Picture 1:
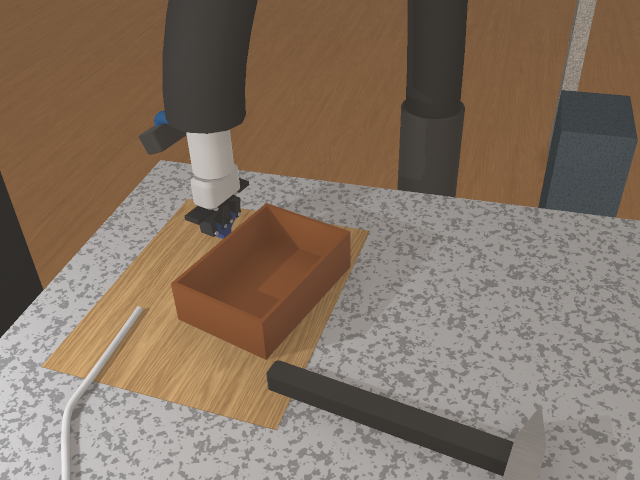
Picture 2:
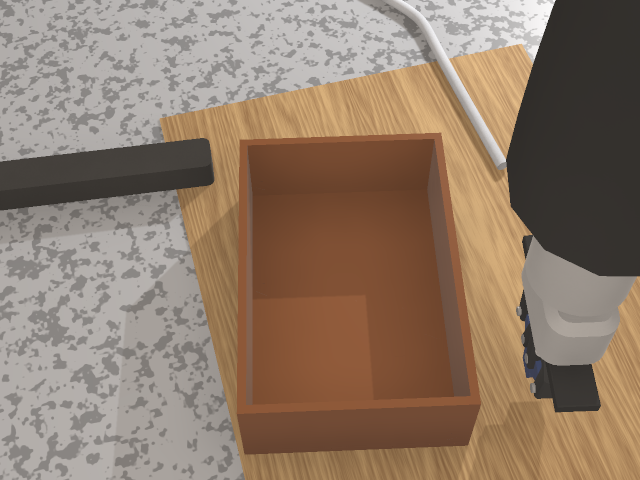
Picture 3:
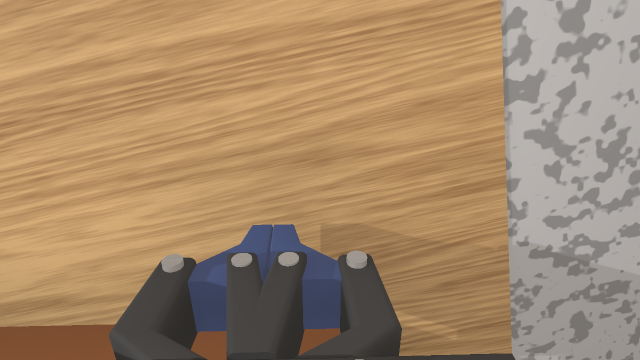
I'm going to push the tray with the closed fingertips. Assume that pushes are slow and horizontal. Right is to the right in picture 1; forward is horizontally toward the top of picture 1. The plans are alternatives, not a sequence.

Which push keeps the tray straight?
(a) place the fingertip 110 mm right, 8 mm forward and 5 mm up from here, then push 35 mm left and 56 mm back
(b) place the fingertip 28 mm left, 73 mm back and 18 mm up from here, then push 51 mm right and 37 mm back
(a)

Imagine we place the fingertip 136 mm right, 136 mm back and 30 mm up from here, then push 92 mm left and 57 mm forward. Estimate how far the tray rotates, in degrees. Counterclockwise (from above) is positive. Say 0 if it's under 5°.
0

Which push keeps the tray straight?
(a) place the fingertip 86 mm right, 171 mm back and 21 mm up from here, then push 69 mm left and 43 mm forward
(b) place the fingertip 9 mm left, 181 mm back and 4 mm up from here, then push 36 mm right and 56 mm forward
(b)

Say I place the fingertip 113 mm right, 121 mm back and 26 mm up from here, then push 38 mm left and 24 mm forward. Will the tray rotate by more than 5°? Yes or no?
No

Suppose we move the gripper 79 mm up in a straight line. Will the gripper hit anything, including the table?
No.

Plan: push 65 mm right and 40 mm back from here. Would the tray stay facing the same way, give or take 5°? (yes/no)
no

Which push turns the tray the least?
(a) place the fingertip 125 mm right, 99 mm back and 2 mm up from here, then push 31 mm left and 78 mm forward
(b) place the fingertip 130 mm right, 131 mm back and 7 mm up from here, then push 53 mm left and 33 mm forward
(b)

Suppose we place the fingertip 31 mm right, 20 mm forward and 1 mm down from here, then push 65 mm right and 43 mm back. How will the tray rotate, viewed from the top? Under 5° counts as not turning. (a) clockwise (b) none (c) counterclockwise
a

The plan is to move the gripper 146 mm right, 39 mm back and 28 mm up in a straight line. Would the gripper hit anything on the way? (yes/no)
yes

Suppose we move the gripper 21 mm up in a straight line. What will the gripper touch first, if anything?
Nothing

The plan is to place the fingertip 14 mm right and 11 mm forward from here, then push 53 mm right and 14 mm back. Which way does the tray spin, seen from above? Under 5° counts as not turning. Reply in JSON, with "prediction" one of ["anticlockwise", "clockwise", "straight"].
{"prediction": "clockwise"}
